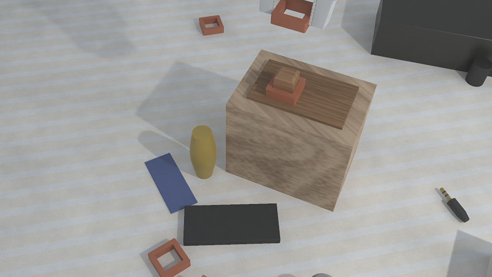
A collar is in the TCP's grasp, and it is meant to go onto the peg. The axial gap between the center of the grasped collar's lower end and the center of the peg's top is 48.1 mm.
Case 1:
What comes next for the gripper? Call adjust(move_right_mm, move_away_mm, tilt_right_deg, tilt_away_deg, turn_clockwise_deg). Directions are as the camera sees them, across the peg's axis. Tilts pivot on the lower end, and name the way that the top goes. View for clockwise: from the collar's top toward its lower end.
adjust(0.4, 0.1, 0, 0, 0)
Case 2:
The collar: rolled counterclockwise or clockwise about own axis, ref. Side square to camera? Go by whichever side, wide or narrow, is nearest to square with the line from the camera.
Clockwise
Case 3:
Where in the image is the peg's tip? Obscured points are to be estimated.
[287, 72]
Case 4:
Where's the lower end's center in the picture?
[293, 18]
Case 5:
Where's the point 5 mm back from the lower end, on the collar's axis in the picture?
[294, 12]
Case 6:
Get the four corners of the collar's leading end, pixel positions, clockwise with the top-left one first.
[283, 4], [316, 13], [304, 33], [269, 23]
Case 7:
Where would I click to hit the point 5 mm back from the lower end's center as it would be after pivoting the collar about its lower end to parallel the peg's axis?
[294, 12]
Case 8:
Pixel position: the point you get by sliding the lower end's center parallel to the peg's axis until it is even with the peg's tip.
[286, 72]
